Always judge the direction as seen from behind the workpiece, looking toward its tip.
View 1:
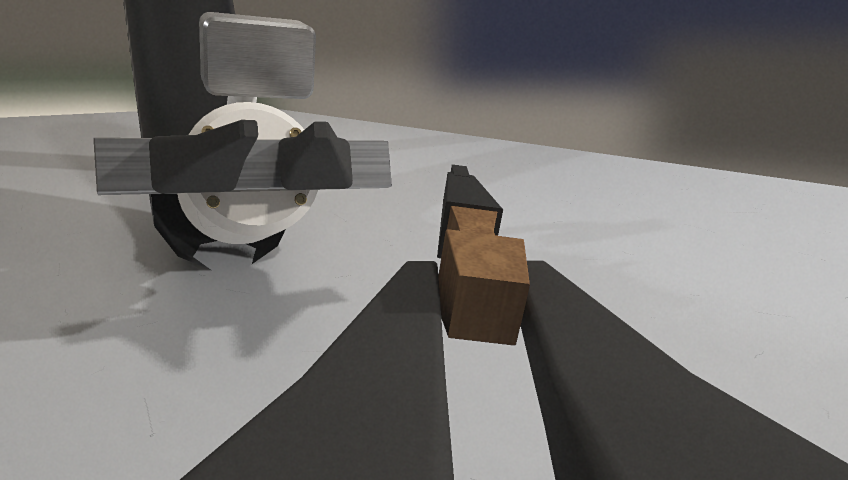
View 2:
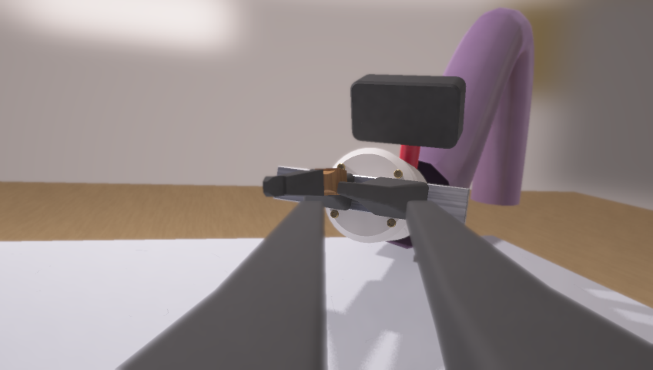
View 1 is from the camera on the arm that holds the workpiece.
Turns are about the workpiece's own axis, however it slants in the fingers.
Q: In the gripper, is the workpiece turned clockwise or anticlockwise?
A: clockwise
